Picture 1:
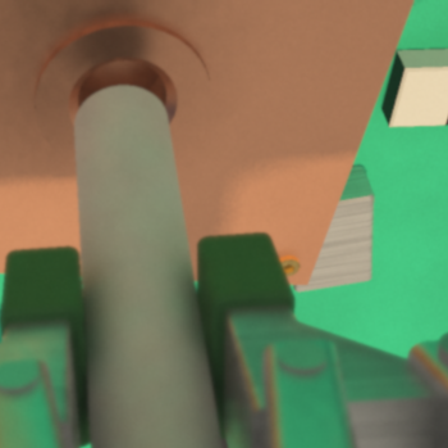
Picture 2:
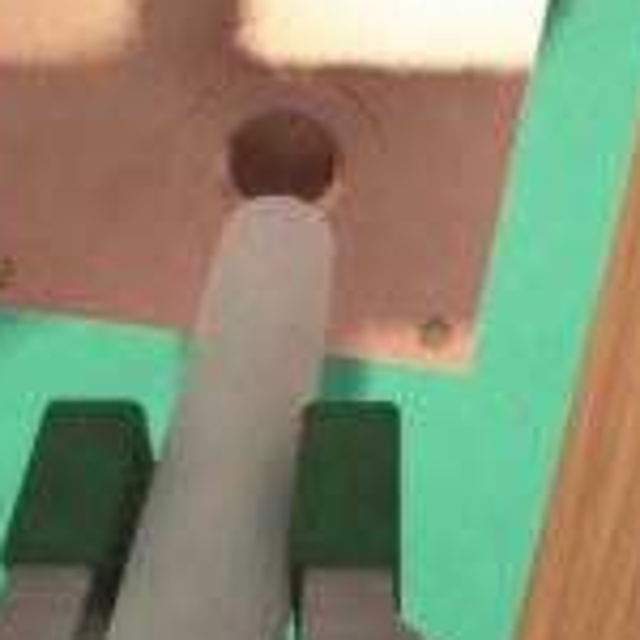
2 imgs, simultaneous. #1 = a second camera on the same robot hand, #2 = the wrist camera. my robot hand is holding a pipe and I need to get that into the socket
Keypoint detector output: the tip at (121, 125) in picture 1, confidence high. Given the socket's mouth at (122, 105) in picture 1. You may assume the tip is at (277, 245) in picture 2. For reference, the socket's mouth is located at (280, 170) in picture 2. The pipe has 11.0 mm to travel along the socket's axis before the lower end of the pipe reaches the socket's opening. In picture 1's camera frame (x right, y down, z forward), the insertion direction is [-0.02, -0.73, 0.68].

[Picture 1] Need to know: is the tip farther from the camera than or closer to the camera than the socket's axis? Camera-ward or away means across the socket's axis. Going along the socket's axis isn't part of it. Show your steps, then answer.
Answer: Picture 1: tip at (121, 125), socket at (122, 105)
Picture 2: tip at (277, 245), socket at (280, 170)
Let g be the gap along the axis, d the offset away from picture 1's camera, and s the offset to the right in picture 1
s ≈ -0.6 mm
In picture 1 it looks 3.0 mm out along the axis: 0.58 g + 0.82 d = 3.0
In picture 2 it looks 8.9 mm out along the axis: 0.51 g - 0.82 d + 0.24 s = 8.9
Solving: g = 11.0 mm, d = -4.2 mm
Final answer: closer

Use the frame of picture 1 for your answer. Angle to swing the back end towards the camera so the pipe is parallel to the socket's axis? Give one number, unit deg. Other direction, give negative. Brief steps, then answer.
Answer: If it were straight, the pipe would be seen about 36° from end-on
It's seen about 36° from end-on
Its back end leans 36 - 36 = 0°
Final answer: 0

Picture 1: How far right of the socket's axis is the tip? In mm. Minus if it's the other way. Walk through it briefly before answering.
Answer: Tip at (121, 125), socket at (122, 105)
Gap along the axis ≈ 11.0 mm
Pushed straight in, it lands at (116, 83)
Its miss has a component of 4.0 px left
Scale that way ≈ 6.25 px/mm
Offset = 4.0 / 6.25 = 0.6 mm
Final answer: -0.6
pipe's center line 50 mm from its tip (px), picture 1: (149, 384)
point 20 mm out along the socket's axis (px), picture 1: (131, 184)
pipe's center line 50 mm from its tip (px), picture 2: (208, 589)
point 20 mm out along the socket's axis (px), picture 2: (260, 259)
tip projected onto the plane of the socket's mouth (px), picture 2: (287, 197)
